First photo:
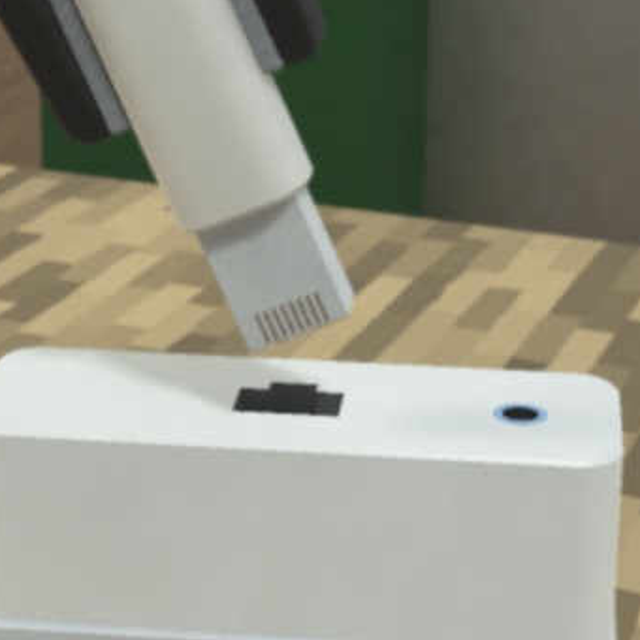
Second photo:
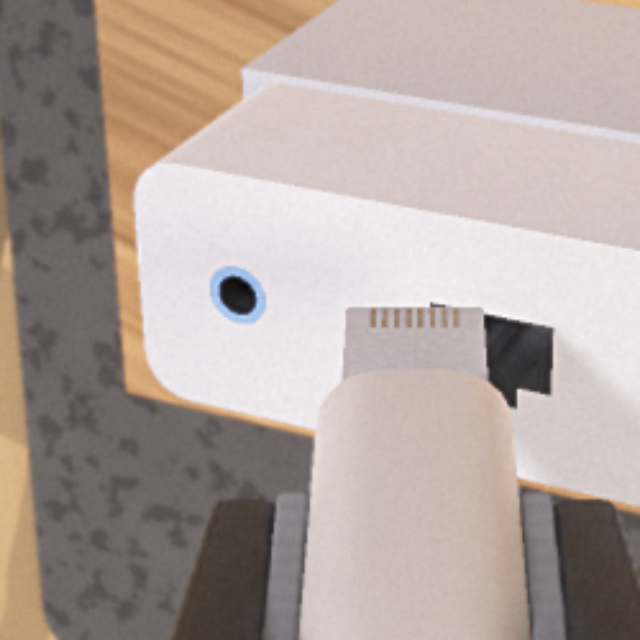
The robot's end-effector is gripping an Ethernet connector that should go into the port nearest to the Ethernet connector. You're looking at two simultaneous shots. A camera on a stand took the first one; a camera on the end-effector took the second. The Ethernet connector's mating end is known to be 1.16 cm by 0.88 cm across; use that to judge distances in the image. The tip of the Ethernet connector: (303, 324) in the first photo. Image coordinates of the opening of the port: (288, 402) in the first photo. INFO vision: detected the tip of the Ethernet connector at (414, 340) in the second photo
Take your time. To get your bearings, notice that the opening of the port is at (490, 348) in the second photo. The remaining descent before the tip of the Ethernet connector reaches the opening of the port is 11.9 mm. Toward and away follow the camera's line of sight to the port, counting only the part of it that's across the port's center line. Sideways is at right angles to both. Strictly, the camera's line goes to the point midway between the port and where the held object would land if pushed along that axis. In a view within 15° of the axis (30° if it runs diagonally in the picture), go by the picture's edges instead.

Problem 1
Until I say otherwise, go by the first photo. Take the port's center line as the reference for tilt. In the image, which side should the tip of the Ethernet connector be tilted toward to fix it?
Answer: Left
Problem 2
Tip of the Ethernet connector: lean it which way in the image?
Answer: Left
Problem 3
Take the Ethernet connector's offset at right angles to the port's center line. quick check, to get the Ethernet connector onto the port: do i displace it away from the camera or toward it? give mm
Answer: away from the camera, 6.7 mm
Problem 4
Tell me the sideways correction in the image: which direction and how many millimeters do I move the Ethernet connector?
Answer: Left, 1.6 mm
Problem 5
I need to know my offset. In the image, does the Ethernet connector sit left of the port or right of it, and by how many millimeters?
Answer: Right of it, 1.6 mm
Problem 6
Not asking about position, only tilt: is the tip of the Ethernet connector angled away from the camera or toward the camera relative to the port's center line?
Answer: Toward
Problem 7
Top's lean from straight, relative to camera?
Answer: 2° away from the camera.
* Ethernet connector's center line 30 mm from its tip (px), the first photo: (191, 77)
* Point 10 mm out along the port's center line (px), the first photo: (289, 319)
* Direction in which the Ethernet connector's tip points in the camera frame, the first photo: [0.40, 0.89, 0.24]
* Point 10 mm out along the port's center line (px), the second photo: (447, 399)
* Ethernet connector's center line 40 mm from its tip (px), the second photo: (414, 621)
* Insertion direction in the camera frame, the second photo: [0.41, -0.43, 0.80]
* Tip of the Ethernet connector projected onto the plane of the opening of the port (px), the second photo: (468, 281)
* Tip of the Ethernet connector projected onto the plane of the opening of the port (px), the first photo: (302, 425)
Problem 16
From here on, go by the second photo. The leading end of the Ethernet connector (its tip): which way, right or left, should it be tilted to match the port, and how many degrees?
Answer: Right, 19°
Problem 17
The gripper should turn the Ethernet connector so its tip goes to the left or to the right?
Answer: So the tip goes to the right.
